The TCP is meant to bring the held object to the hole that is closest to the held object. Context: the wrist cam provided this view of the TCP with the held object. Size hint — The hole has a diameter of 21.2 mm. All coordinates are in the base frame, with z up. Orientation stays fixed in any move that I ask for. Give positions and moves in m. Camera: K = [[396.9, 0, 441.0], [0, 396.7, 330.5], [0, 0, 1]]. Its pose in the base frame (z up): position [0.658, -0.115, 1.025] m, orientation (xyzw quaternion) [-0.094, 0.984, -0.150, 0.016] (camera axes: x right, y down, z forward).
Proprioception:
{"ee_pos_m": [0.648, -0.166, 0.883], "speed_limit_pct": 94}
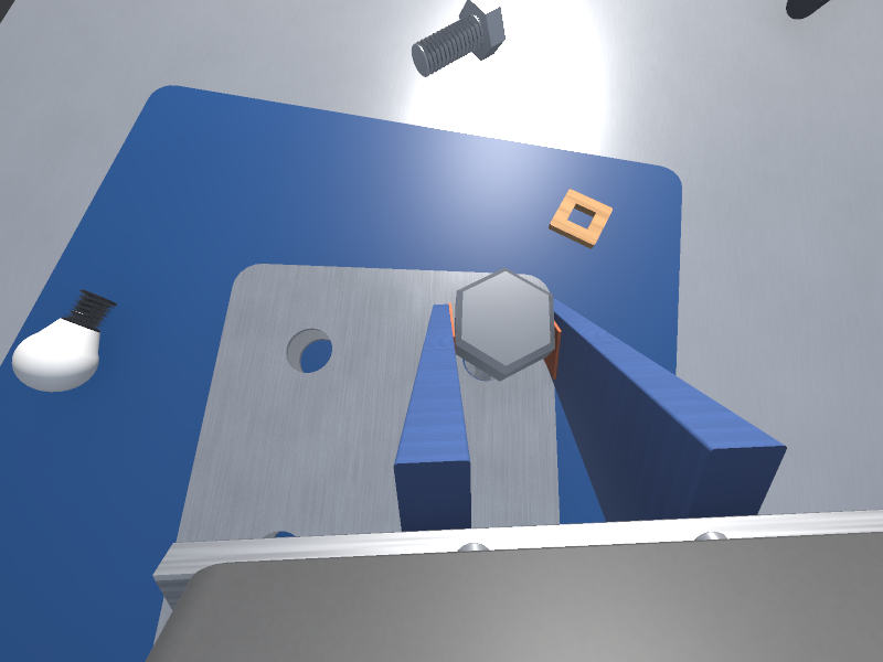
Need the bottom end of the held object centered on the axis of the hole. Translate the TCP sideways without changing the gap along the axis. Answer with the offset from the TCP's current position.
[0.000, -0.001, 0.000]
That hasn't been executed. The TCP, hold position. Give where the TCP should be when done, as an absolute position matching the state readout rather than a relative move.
[0.648, -0.166, 0.883]
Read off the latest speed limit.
94%
